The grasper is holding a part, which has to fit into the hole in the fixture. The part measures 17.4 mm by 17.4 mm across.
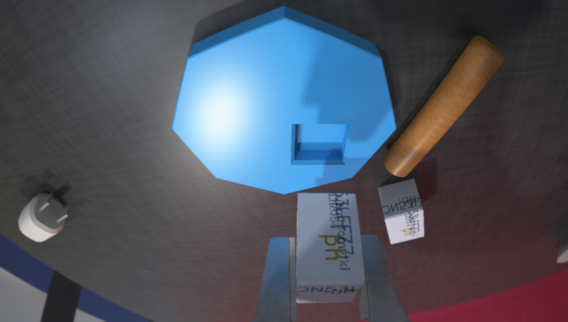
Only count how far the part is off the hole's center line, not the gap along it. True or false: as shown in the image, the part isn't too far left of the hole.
False
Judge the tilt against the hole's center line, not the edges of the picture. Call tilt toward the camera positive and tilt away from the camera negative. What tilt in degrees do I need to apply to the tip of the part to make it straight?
+3°
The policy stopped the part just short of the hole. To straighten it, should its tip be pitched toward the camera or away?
Its tip should be pitched toward the camera.
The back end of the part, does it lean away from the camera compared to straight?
No
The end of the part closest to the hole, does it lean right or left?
It leans right.
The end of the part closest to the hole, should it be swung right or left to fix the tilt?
It should be swung left.
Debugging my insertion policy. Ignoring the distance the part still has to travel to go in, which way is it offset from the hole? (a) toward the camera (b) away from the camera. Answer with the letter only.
b
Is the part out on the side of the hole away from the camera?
Yes
